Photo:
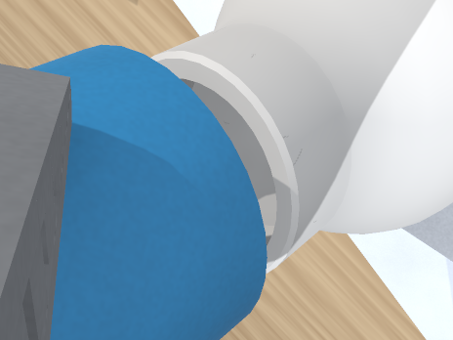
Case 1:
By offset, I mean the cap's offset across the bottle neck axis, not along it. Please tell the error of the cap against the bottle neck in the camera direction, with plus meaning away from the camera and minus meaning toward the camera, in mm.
-1 mm

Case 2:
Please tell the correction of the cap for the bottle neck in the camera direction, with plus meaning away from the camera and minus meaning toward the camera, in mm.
+1 mm
